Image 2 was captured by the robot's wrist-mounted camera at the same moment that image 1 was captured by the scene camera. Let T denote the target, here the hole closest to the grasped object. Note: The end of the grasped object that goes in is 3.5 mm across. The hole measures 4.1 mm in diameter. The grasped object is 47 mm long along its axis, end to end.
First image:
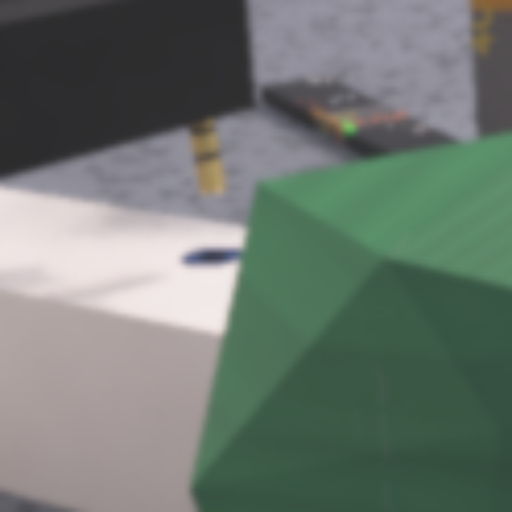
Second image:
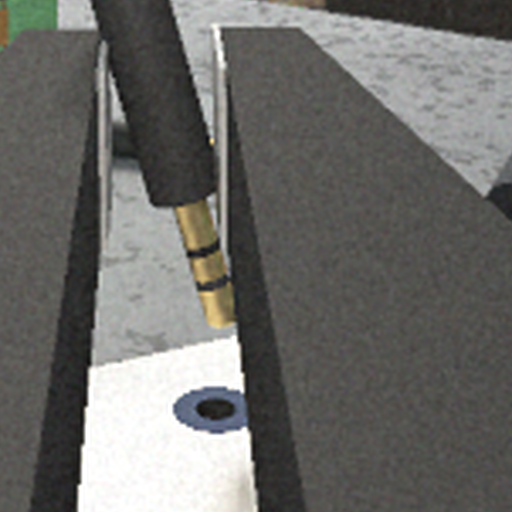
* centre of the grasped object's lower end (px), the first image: (213, 192)
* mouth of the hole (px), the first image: (212, 256)
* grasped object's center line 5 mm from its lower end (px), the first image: (206, 154)
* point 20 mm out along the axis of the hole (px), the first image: (198, 109)
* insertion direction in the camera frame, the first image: [0.10, 0.93, 0.35]
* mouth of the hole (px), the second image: (215, 409)
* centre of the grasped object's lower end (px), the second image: (224, 321)
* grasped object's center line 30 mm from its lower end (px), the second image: (141, 38)
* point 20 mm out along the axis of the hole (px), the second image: (214, 218)
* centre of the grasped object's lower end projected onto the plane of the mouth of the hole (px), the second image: (225, 406)
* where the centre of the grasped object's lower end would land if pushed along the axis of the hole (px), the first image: (219, 257)

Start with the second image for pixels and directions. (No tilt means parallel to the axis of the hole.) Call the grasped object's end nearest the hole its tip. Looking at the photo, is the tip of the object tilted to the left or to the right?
To the right.

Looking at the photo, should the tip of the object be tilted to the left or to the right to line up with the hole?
To the left.

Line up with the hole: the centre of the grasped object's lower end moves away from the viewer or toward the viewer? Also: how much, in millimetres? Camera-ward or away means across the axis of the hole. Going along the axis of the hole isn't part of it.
toward, 0.6 mm

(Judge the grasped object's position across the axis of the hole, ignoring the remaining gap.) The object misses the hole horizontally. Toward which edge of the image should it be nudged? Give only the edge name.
left

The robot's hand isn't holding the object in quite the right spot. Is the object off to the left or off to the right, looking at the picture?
It's off to the right.

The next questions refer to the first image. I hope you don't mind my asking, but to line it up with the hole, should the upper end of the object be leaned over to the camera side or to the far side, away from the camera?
Camera side

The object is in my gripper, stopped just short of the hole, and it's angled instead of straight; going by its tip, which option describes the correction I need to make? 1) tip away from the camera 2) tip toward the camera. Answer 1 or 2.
1
